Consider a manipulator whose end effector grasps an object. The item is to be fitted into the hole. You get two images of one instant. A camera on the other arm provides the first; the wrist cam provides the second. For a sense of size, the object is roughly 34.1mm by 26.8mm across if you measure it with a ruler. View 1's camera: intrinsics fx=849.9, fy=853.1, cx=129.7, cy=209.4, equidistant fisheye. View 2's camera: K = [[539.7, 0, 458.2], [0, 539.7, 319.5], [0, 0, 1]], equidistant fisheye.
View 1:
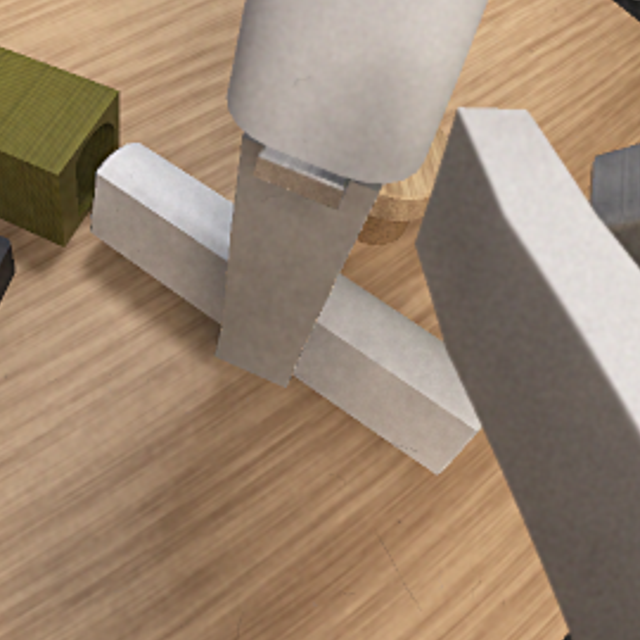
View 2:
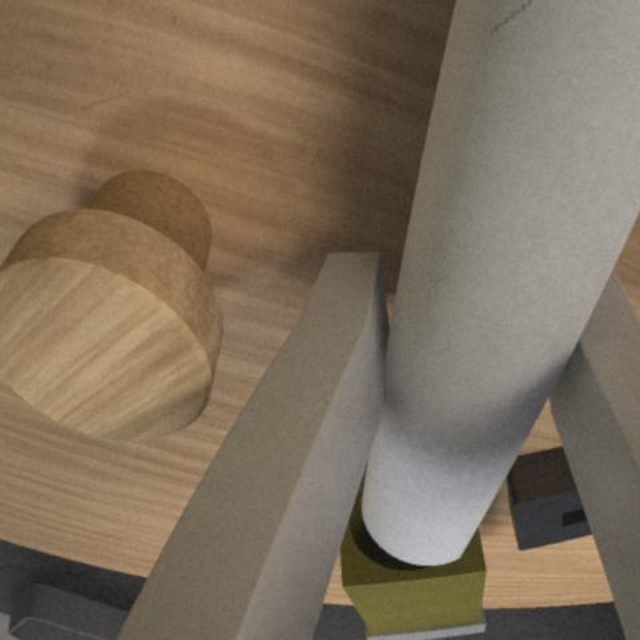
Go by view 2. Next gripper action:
Tilt the object's tail end 12° to the left, pivoting on its leading end. Roll it 8° anticlockwise, as seen from its tail end. Move the object 5.0 mm to the left and 3.5 mm away from the viewer. Then push it straight in.

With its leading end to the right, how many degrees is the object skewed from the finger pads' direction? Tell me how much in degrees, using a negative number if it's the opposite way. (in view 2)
-12
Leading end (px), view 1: (110,186)
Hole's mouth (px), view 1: (91,170)
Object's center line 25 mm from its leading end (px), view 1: (171,227)
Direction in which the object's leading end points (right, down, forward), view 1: [-0.77, -0.52, 0.36]
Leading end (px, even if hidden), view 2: (423,509)
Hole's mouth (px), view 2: (406,516)
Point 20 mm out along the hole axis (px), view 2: (400,484)
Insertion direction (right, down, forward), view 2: [0.00, 0.72, 0.70]
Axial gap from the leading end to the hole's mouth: 10.1 mm
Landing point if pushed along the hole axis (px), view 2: (425,524)
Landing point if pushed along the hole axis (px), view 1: (83,175)

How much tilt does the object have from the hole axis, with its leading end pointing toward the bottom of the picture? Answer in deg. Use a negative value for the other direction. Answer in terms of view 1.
-10
